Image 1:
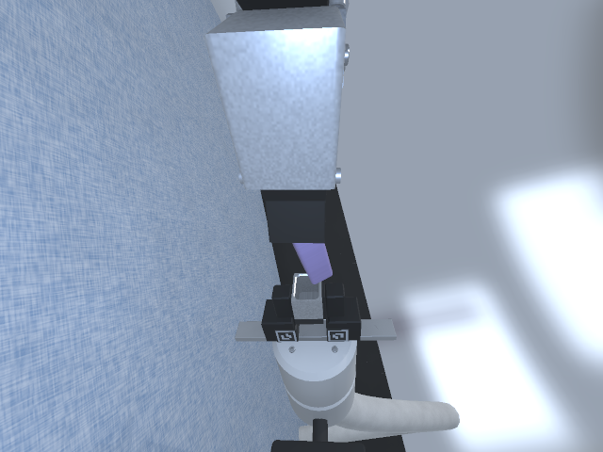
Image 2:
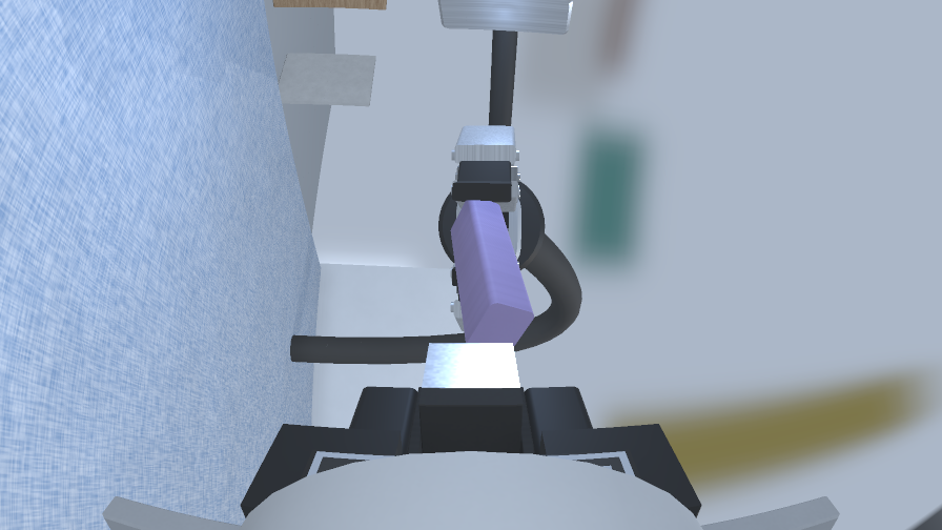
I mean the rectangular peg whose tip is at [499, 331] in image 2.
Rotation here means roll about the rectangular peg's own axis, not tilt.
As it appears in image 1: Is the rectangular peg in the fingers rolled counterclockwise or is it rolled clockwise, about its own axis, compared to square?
counterclockwise
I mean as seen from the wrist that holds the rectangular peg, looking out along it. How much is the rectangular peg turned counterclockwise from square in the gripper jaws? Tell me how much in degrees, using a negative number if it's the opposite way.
21
